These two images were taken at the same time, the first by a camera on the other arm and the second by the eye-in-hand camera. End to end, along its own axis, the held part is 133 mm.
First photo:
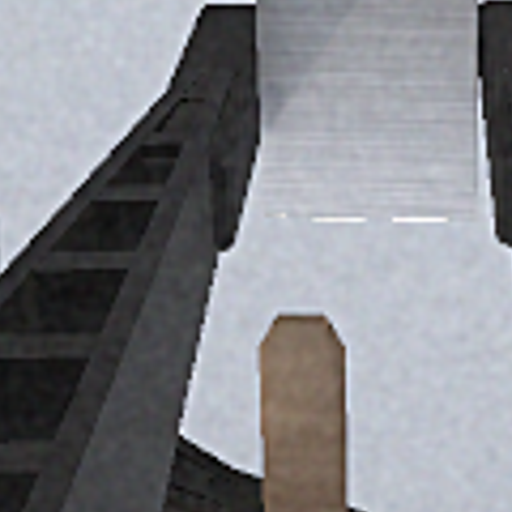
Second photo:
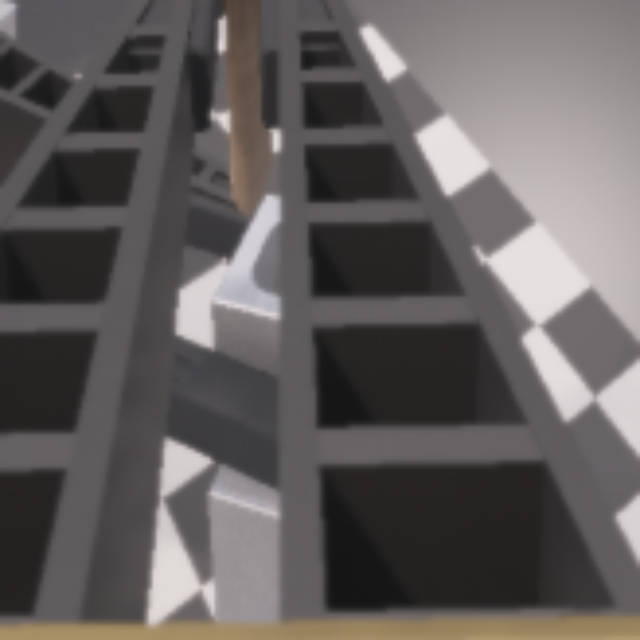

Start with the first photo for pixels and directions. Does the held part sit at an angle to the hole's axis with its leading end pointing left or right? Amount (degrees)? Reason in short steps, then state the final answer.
Leading end at [301, 318]
20 mm back along its center line: [305, 464]
If it were straight, that would be at [305, 464]
The difference has a component of 0.0 px right
At about 8.03 px/mm, that's 0.0 / 8.03 = 0.0 mm
Its rear end leans asin(0.0 / 20) = 0° that way
Final answer: 0°
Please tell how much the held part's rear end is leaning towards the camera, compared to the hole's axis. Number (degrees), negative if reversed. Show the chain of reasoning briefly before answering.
Leading end at [301, 318]
20 mm back along its center line: [305, 464]
If it were straight, that would be at [305, 464]
The difference has a component of 0.0 px towards the camera
At about 5.84 px/mm, that's 0.0 / 5.84 = 0.0 mm
Its rear end leans asin(0.0 / 20) = 0° that way
Final answer: 0
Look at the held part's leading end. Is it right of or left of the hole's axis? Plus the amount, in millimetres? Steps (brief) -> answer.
Leading end at [301, 318], hole at [376, 185]
Gap along the axis ≈ 16.6 mm
Pushed straight in, it lands at [297, 191]
Its miss has a component of 79.0 px left
Scale that way ≈ 8.28 px/mm
Offset = 79.0 / 8.28 = 9.5 mm
Final answer: 9.5 mm left
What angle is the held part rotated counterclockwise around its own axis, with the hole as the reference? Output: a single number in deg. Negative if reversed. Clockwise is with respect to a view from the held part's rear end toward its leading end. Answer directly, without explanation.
-1
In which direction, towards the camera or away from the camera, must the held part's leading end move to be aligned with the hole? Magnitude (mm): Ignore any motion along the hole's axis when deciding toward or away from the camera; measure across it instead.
0.7 mm away
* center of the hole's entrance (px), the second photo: [290, 254]
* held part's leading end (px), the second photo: [253, 200]
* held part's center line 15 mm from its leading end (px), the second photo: [250, 111]
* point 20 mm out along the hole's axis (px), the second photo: [287, 144]
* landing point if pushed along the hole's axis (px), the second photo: [257, 294]
